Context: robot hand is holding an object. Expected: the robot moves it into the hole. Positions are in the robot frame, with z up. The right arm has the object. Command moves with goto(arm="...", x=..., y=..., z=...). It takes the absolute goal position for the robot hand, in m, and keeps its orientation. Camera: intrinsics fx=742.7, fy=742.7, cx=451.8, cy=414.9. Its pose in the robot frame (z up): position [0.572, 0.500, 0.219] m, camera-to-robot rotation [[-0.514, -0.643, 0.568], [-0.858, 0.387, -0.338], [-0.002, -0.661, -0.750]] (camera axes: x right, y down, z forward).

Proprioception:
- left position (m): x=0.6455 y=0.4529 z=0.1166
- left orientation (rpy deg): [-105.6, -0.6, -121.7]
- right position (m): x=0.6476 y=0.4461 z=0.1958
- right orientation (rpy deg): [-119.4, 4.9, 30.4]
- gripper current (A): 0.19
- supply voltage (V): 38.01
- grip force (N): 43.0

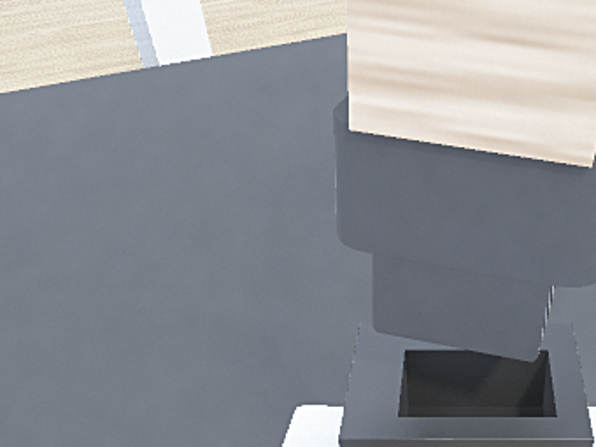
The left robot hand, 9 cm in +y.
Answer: goto(arm="left", x=0.6455, y=0.5429, z=0.1166)
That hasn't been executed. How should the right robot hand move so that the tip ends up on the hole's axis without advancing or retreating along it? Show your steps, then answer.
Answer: Now at x=0.6476 y=0.4461 z=0.1958
Move by x=-0.0017 y=-0.0012 z=0.0001
x: 0.6476 - 0.0017 = 0.6459
y: 0.4461 - 0.0012 = 0.4449
z: 0.1958 + 0.0001 = 0.1959
So: goto(arm="right", x=0.6459, y=0.4449, z=0.1959)
